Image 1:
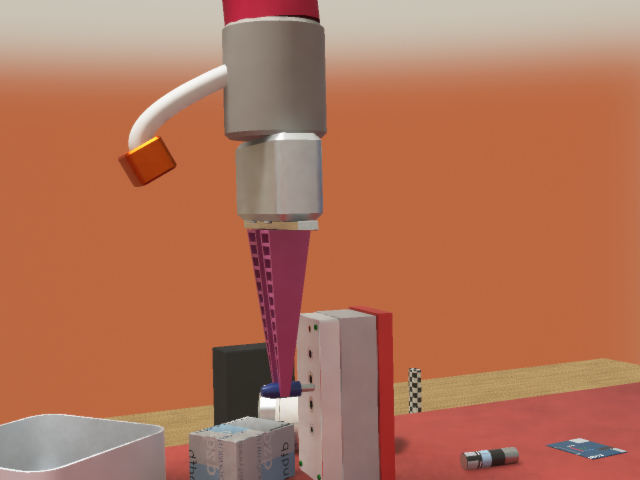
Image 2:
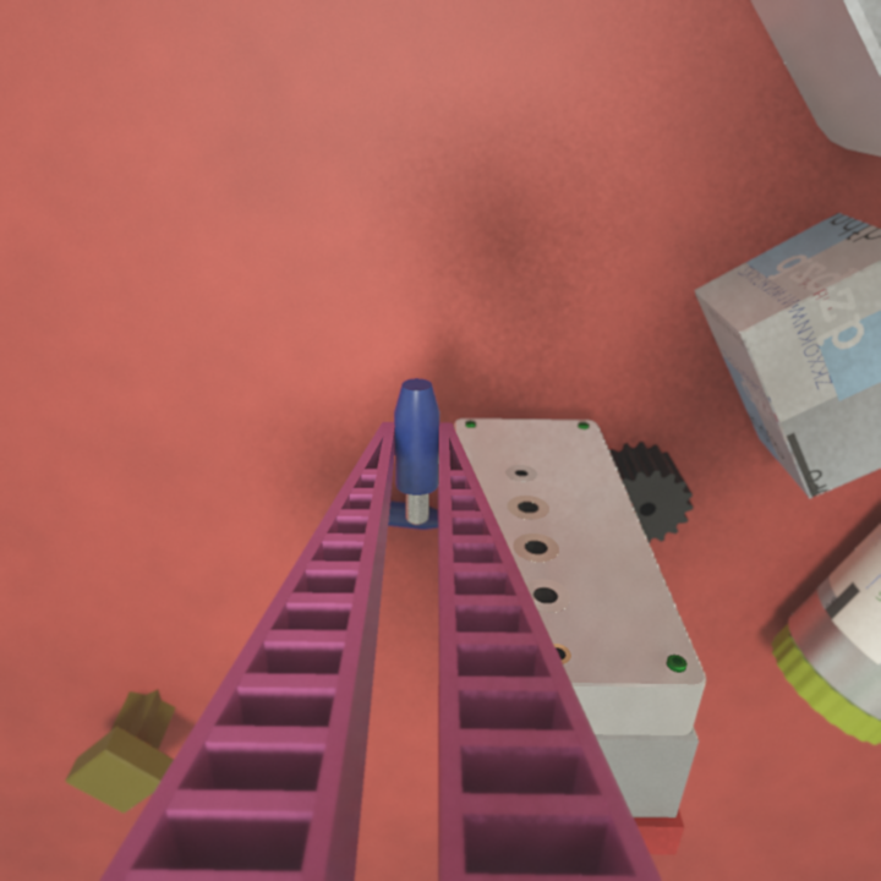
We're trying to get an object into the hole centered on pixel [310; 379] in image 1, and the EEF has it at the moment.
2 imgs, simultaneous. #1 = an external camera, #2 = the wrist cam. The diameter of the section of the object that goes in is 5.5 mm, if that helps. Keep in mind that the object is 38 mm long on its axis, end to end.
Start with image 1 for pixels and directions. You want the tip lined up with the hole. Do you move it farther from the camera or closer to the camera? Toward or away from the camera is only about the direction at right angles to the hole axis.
farther
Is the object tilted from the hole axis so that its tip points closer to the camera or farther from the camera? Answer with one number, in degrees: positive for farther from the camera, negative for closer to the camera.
0
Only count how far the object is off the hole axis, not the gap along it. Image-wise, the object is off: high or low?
Low
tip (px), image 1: (314, 387)
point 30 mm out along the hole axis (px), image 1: (271, 382)
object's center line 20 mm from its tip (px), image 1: (286, 389)
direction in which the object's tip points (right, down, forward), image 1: [0.94, -0.03, 0.35]
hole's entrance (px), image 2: (536, 547)
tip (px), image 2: (417, 519)
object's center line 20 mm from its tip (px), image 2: (417, 452)
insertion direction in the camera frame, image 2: [-0.01, 0.87, 0.49]
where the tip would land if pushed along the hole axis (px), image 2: (417, 547)
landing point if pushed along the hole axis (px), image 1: (326, 386)
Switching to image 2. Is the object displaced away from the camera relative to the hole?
No
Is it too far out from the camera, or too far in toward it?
Too far in toward the camera, 2.9 mm.
